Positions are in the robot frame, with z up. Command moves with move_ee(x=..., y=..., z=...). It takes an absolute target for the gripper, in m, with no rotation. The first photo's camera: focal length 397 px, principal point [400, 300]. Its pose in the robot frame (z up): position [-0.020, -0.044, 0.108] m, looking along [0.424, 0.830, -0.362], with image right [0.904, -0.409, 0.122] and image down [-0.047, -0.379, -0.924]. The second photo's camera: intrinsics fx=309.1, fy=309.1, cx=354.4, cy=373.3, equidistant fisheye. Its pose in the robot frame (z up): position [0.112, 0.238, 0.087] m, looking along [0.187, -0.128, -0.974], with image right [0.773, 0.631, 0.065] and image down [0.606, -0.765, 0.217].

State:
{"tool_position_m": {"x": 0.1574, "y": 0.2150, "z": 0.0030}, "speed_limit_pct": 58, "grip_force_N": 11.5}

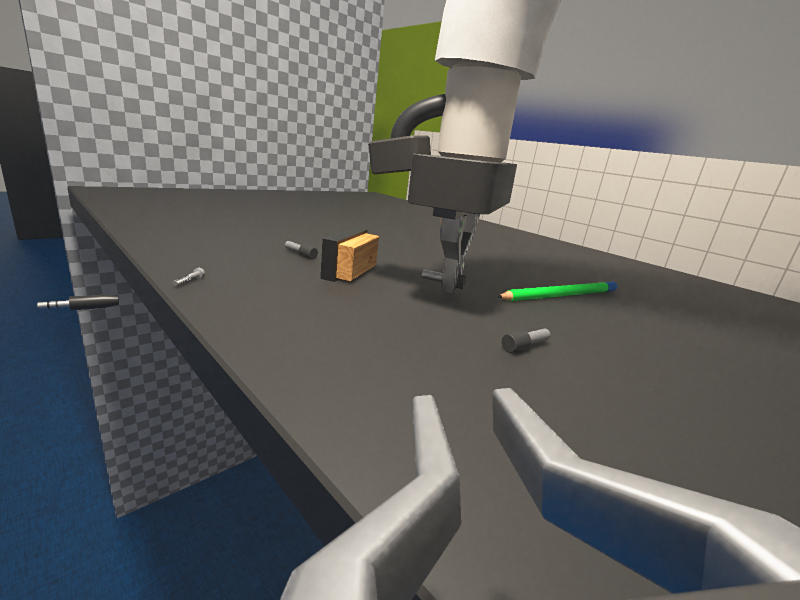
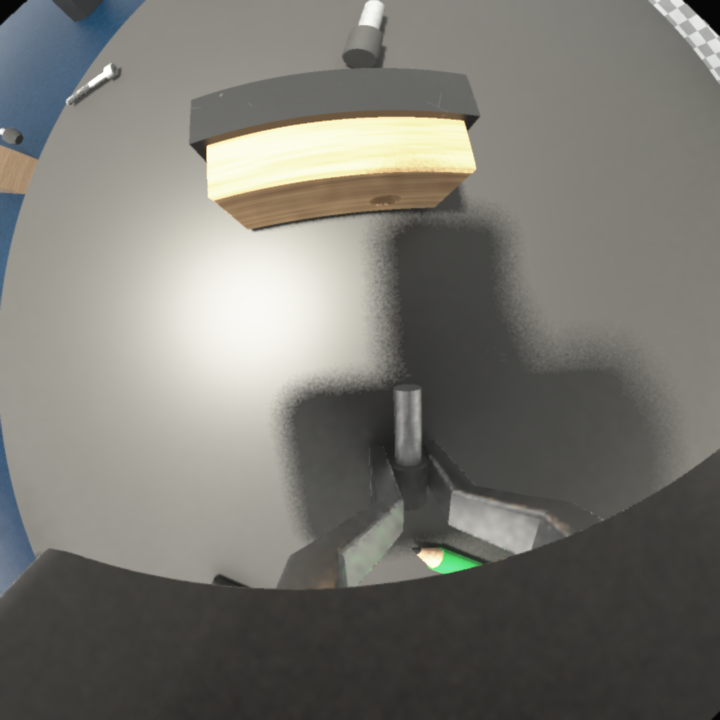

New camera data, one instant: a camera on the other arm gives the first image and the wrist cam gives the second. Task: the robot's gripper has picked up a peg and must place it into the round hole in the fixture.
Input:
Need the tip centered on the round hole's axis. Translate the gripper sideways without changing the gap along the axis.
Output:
move_ee(x=0.1574, y=0.2150, z=0.0047)
